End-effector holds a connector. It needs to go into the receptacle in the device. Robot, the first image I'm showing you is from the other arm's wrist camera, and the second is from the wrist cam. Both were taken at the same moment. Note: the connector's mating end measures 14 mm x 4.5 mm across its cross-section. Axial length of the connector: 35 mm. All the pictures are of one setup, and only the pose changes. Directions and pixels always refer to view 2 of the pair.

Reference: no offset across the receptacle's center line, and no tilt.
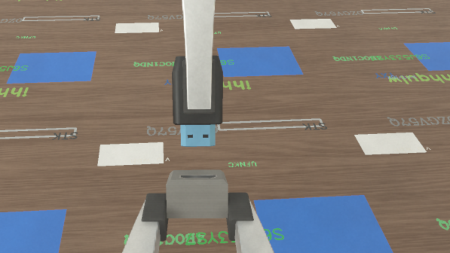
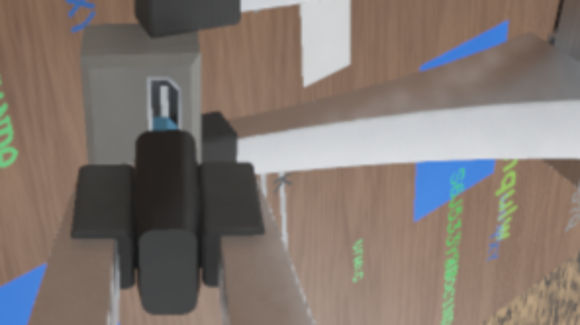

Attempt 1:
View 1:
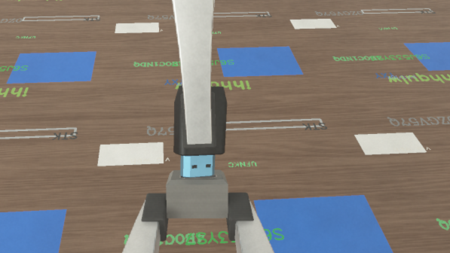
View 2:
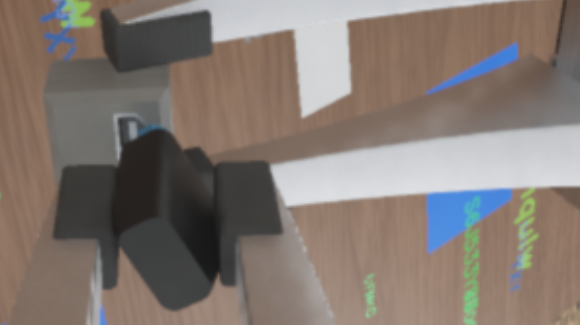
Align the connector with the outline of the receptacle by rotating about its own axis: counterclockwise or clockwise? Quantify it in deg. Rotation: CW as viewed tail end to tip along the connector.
clockwise, 26°

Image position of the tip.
[169, 154]

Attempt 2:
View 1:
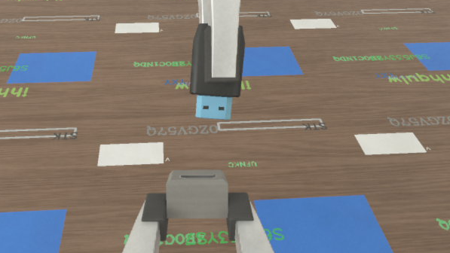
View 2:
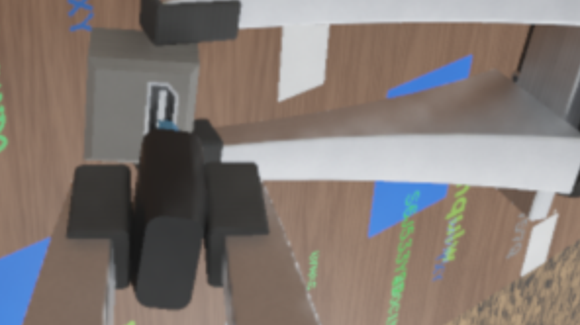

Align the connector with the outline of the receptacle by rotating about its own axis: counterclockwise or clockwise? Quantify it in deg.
counterclockwise, 4°

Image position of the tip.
[165, 154]

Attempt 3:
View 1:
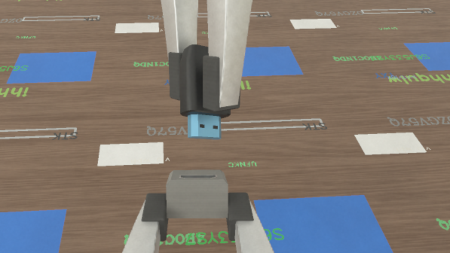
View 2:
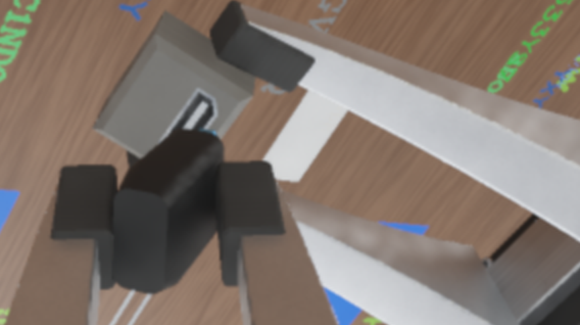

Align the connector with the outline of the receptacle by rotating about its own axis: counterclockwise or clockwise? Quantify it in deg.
clockwise, 31°

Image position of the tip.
[209, 166]

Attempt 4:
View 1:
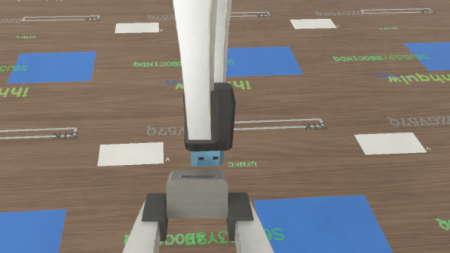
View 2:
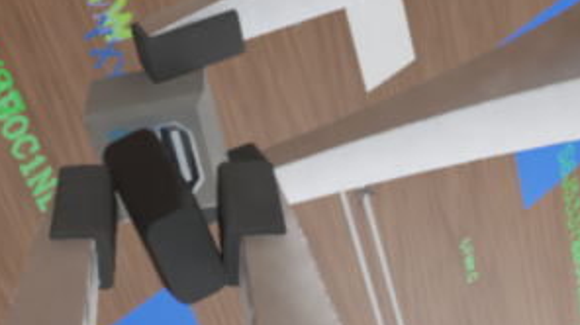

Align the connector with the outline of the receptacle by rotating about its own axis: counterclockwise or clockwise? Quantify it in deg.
clockwise, 7°

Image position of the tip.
[132, 158]

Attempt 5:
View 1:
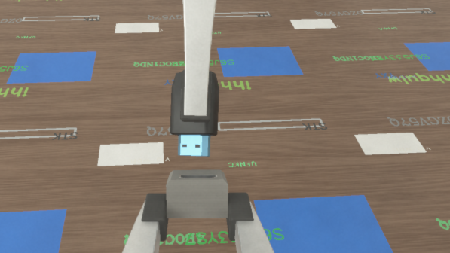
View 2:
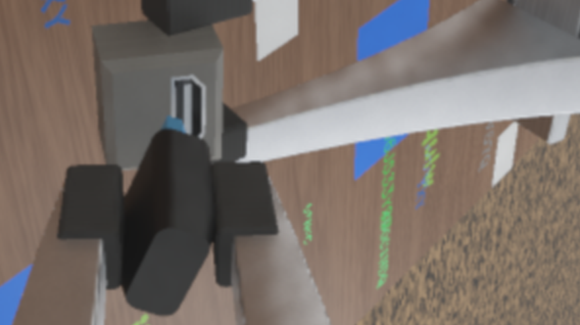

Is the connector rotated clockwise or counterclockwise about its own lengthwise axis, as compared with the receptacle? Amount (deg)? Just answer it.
clockwise, 23°

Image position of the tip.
[164, 149]
